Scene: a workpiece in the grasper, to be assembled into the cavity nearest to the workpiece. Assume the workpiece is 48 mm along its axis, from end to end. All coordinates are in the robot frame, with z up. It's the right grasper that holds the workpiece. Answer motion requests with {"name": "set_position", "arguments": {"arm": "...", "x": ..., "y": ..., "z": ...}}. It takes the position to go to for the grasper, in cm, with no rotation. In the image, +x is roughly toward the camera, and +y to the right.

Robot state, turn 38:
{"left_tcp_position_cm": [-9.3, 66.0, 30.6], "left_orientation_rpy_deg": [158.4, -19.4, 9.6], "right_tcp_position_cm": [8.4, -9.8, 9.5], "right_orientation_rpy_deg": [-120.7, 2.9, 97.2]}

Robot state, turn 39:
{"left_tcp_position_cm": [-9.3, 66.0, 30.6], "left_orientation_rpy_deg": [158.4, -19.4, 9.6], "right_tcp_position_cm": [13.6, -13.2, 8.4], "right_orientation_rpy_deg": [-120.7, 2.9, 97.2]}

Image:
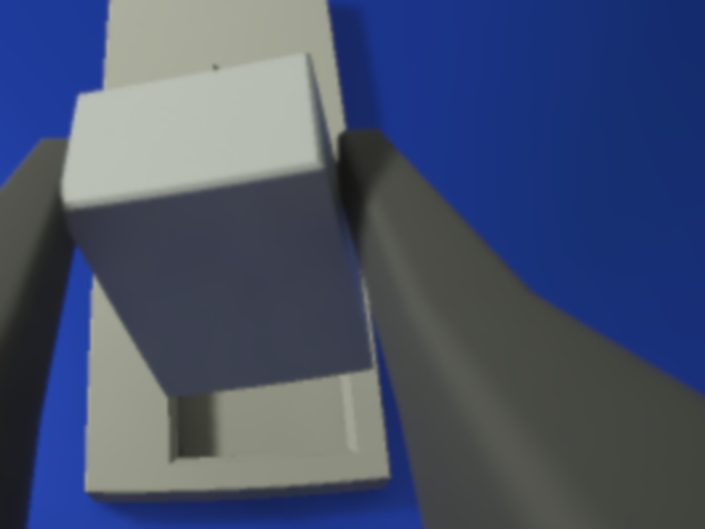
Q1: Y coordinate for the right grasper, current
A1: -13.2
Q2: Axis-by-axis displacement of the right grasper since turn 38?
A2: [5.2, -3.4, -1.1]
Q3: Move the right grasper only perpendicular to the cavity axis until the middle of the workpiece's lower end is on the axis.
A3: {"name": "set_position", "arguments": {"arm": "right", "x": 13.4, "y": -13.4, "z": 8.4}}
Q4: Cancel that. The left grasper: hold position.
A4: {"name": "set_position", "arguments": {"arm": "left", "x": -9.3, "y": 66.0, "z": 30.6}}
